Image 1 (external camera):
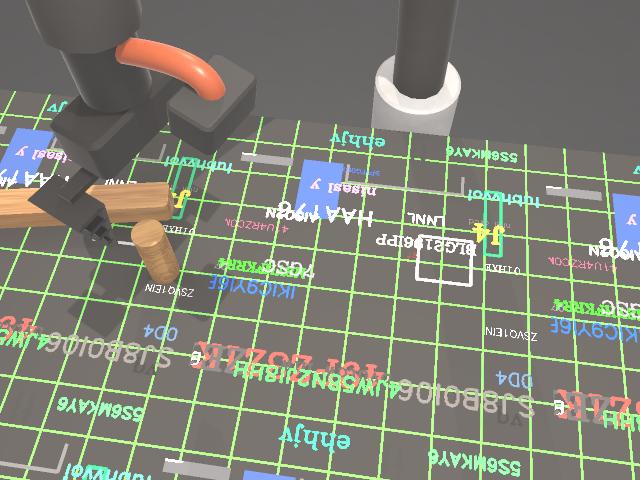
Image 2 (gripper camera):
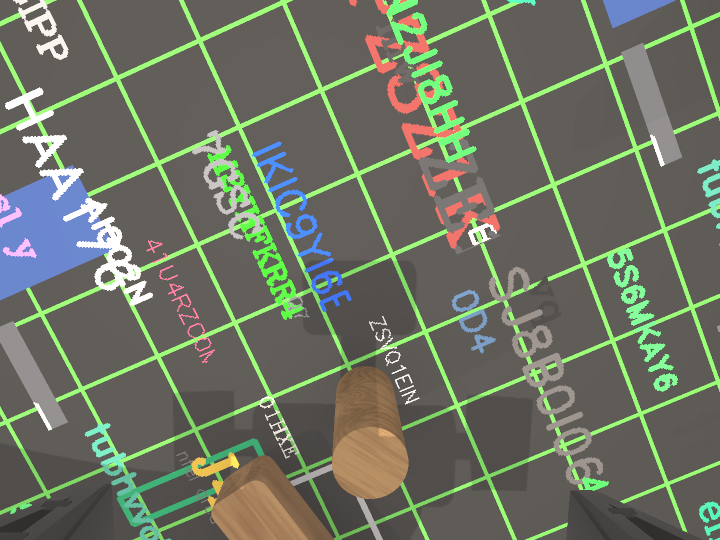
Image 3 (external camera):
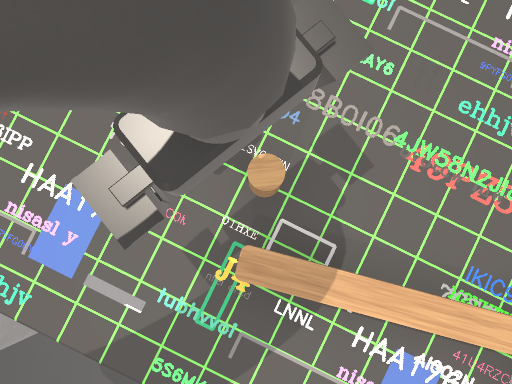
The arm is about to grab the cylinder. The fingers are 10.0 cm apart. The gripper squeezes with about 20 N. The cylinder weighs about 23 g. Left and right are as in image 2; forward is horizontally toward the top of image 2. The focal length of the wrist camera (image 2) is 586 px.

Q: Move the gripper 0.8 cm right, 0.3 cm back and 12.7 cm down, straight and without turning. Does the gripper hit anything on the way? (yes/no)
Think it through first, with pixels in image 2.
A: Path of the gripper's tip: (342, 521) to (363, 359)
Height above the table: 14.1 cm to 1.4 cm
Nothing is in the way.
Answer: no
